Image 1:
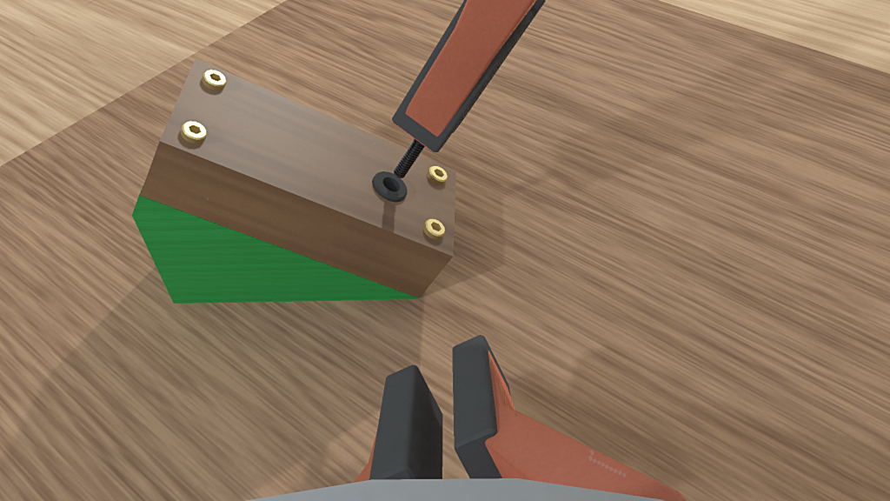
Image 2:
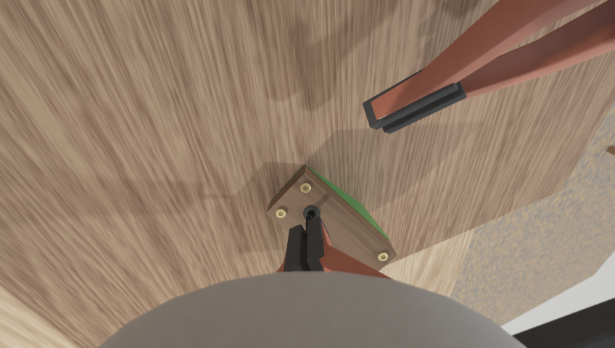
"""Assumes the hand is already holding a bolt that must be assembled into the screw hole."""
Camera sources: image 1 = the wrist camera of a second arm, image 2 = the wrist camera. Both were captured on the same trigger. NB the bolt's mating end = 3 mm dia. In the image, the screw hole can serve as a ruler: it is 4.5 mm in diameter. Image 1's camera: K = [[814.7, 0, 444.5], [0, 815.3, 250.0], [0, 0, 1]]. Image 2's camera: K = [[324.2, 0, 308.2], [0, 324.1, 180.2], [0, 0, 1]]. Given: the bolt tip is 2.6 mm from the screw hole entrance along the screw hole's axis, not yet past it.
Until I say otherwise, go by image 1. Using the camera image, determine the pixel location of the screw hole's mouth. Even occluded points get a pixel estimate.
(391, 184)
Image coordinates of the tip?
(398, 174)
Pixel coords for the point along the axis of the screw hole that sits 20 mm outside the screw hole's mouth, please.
(431, 124)
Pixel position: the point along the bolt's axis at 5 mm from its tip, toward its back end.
(408, 159)
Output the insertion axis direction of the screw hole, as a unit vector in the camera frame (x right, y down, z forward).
[-0.47, 0.60, 0.65]
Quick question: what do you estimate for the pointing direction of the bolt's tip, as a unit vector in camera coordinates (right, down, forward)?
[-0.48, 0.61, 0.64]
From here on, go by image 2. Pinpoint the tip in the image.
(309, 217)
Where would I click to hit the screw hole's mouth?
(311, 214)
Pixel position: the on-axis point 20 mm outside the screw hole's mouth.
(311, 230)
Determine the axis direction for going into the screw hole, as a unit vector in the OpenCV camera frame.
[0.00, -0.27, 0.96]
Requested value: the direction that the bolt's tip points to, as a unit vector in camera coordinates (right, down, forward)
[0.01, -0.28, 0.96]
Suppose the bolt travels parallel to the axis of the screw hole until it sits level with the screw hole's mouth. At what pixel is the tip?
(309, 215)
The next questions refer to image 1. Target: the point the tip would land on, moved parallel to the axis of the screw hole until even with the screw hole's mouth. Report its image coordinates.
(393, 181)
